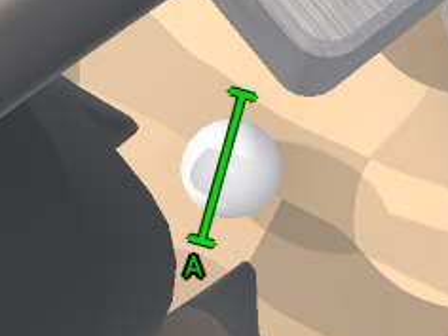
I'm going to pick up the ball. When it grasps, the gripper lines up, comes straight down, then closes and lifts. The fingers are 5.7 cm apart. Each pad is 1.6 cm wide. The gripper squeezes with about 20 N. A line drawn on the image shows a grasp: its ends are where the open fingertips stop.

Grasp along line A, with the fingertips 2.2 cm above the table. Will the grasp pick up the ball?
Yes.
